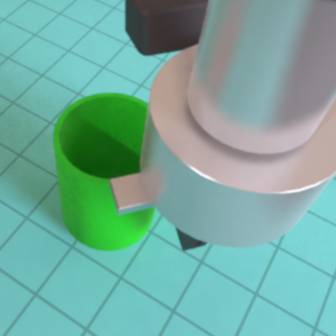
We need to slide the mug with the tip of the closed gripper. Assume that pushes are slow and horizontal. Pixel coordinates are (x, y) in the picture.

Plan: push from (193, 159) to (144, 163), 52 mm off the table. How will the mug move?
It slides along with almost no turn.
